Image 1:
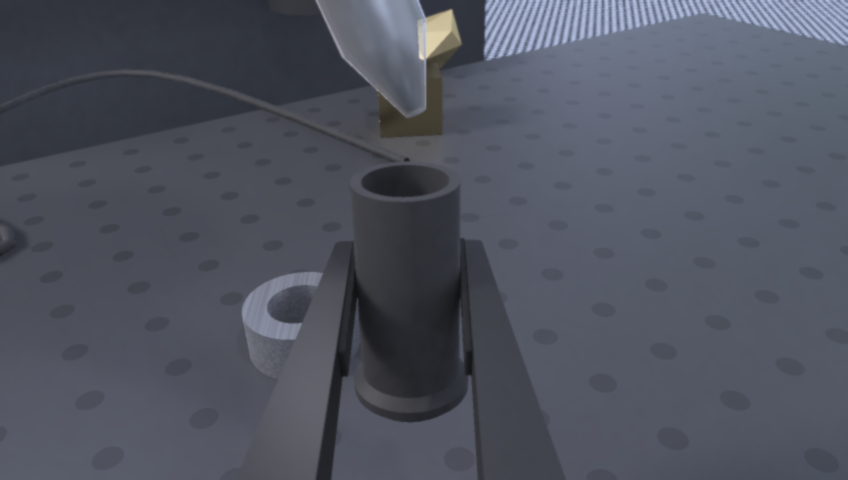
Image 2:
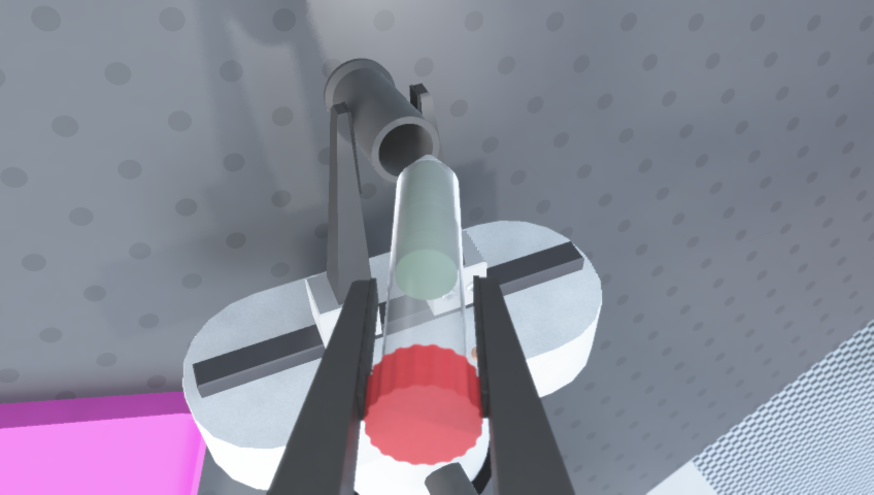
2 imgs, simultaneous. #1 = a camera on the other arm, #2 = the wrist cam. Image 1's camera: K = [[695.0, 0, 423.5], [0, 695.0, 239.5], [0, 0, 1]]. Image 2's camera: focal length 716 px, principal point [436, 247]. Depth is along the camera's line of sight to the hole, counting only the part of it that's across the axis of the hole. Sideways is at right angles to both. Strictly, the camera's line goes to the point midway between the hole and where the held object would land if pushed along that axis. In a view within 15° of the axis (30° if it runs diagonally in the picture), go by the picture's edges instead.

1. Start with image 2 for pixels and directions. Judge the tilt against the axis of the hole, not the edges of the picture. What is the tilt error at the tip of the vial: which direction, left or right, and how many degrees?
Right, 19°
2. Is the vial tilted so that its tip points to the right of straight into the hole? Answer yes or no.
yes
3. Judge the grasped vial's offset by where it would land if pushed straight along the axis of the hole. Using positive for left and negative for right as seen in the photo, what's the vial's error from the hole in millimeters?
-2 mm
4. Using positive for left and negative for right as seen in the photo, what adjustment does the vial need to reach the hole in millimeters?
+2 mm
